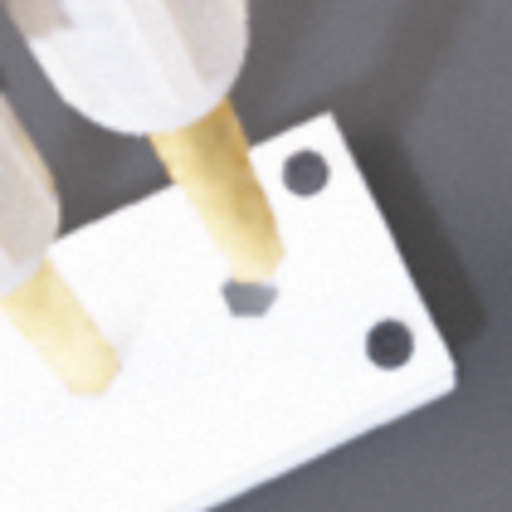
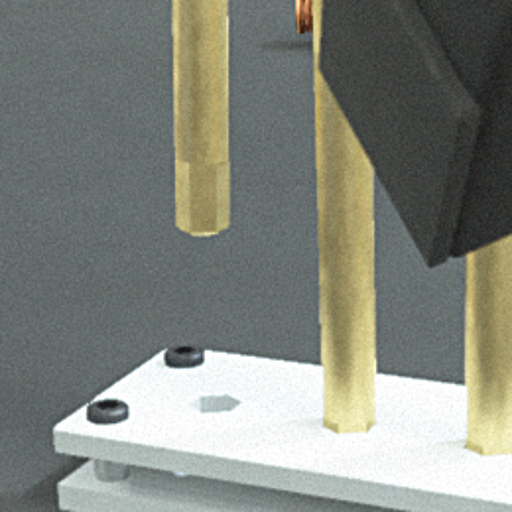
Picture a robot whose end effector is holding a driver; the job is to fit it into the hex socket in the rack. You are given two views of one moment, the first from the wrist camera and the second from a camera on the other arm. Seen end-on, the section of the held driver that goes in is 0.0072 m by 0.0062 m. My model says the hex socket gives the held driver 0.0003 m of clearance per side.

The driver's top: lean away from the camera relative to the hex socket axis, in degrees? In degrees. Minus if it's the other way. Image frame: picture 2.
0
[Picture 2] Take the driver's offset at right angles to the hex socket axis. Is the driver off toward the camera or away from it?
away
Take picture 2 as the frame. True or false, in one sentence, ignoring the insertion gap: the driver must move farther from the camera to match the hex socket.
False, it must not move farther from the camera.
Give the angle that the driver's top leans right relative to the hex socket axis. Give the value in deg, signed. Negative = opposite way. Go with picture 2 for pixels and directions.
2
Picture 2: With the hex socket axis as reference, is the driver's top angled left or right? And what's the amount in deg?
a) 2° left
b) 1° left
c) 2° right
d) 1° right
c
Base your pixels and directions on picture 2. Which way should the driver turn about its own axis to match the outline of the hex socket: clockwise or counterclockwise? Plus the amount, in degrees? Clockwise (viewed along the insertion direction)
counterclockwise, 1°
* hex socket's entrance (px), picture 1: (249, 290)
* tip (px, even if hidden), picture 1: (256, 252)
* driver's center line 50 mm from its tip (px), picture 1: (196, 132)
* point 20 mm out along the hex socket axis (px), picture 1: (234, 250)
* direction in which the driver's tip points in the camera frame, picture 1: [0.05, 0.30, 0.95]
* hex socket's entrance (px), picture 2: (215, 404)
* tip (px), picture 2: (202, 229)
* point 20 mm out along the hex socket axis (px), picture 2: (208, 266)
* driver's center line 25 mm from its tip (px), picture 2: (200, 44)
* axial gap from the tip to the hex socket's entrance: 24.4 mm
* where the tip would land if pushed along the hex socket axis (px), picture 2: (210, 396)
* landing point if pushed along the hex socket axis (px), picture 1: (272, 300)
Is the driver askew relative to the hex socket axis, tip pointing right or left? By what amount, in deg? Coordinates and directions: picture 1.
right, 1°
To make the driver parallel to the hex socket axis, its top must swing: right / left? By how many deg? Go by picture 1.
right, 1°
